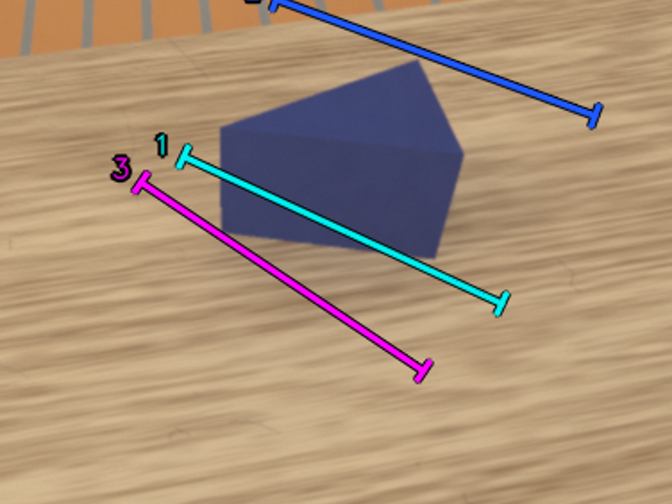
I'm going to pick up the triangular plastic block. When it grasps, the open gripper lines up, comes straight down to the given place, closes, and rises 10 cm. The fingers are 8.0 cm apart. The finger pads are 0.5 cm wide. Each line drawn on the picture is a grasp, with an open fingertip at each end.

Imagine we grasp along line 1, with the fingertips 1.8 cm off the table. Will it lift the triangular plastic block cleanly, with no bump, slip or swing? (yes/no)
yes
